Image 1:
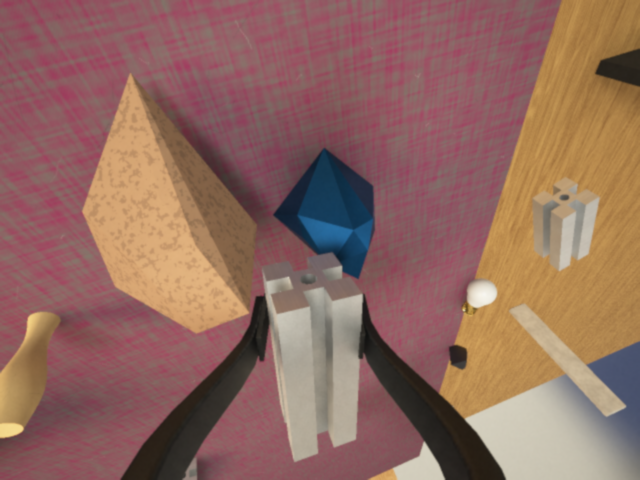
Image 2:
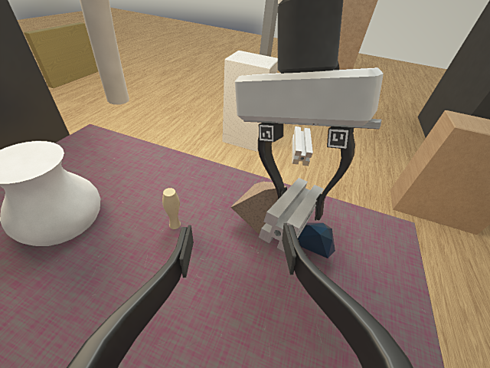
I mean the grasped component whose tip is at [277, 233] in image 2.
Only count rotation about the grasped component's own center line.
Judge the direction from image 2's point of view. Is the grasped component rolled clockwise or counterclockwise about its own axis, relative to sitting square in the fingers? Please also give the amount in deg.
clockwise, 16 degrees
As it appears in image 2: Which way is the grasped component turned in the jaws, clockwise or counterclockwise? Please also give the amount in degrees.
clockwise, 16 degrees
